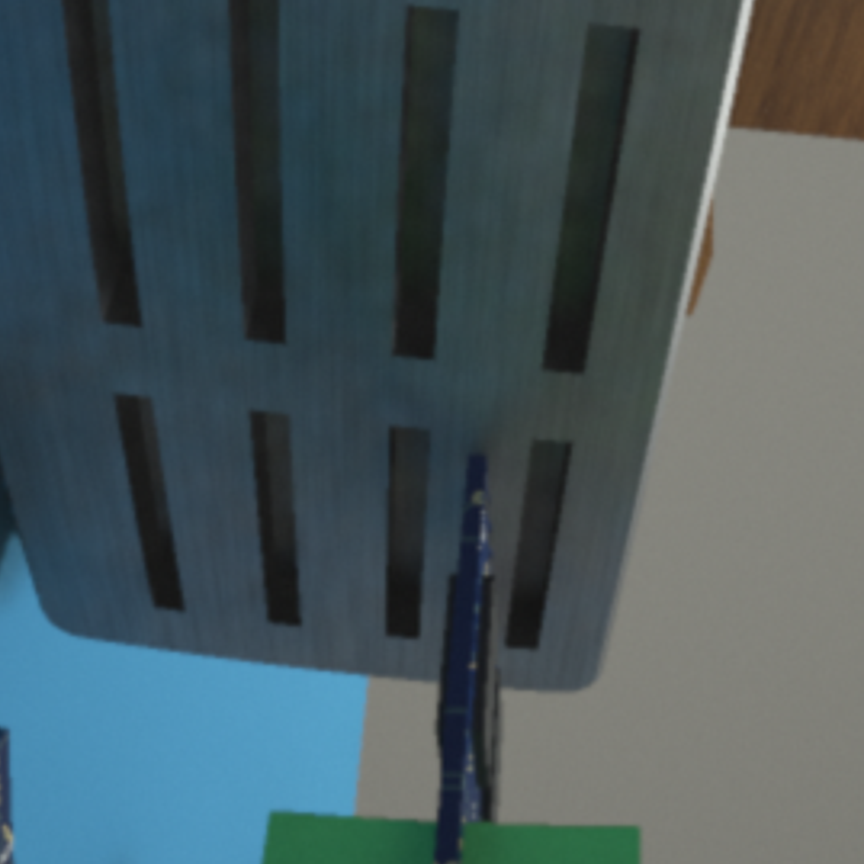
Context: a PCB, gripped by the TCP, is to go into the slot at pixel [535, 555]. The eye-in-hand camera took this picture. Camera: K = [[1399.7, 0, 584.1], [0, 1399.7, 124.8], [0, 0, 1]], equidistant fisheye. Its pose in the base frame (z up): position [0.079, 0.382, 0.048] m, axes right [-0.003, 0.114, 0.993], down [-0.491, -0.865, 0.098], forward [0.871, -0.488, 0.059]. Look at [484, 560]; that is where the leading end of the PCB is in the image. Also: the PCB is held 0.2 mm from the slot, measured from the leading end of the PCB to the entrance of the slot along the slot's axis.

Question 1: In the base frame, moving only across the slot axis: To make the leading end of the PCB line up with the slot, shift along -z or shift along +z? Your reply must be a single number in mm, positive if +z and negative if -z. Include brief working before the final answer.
Move right ≈ 4.5 mm, along [0.00, 0.04, 1.00]
Move to the far side ≈ -1.1 mm, along [0.11, -0.99, 0.04]
z: 4.5 × 1.0 + -1.1 × 0.04 = 4.5 mm
Answer: 4.5

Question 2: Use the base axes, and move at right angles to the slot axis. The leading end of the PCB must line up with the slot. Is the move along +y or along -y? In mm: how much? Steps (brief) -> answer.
Move right ≈ 4.5 mm, along [0.00, 0.04, 1.00]
Move to the far side ≈ -1.1 mm, along [0.11, -0.99, 0.04]
y: 4.5 × 0.04 + -1.1 × -0.99 = 1.3 mm
Answer: 1.3 mm +y

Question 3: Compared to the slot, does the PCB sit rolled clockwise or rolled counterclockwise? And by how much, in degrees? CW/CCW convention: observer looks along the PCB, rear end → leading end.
6 degrees counterclockwise

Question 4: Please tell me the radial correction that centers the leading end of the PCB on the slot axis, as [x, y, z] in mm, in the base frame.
[-0.1, 1.3, 4.5]

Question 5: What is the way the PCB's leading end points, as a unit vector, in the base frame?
[0.99, 0.11, 0.00]

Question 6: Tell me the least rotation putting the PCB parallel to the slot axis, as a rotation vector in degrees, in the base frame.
[0, 0, 0]

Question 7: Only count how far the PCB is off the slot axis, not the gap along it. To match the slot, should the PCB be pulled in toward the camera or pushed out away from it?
Pulled in

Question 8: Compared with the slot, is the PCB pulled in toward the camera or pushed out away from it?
Pushed out
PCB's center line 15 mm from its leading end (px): [474, 700]
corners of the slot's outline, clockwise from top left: [531, 438], [573, 442], [538, 650], [503, 647]
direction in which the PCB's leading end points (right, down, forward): [0.01, -0.58, 0.81]
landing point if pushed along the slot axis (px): [484, 559]
